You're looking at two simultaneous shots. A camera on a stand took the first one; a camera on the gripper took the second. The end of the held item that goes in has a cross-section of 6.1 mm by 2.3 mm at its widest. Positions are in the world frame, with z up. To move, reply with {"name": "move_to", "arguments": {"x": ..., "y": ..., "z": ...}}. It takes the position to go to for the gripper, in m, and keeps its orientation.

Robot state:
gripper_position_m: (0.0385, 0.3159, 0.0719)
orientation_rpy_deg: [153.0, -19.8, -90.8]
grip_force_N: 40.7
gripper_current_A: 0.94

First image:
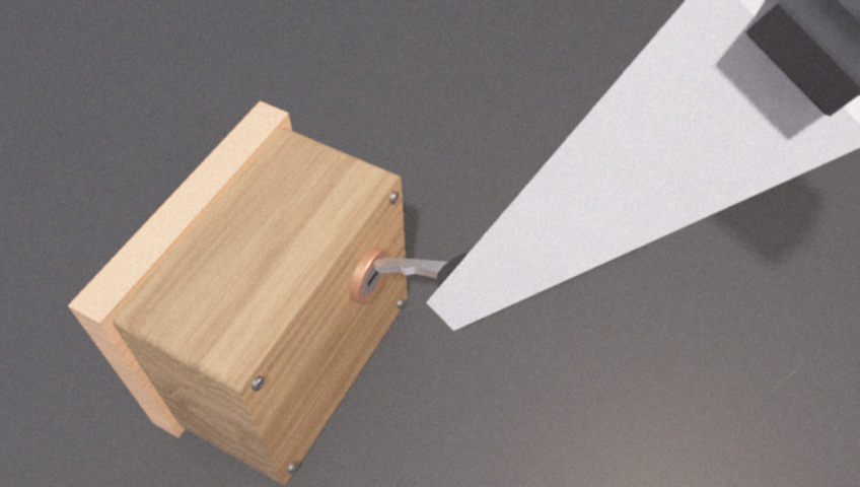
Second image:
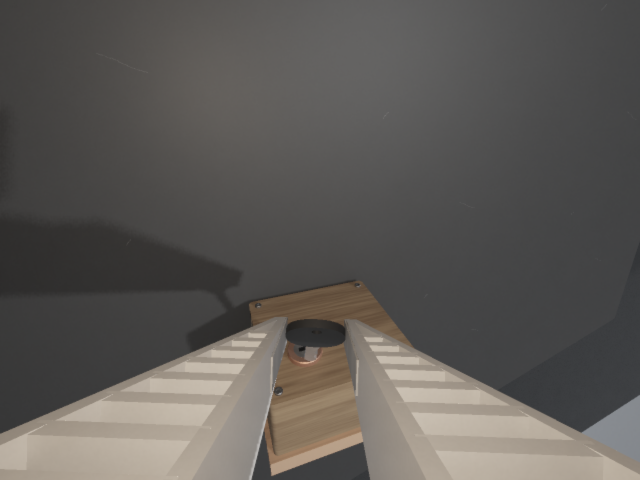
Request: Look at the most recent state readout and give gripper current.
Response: 0.94 A
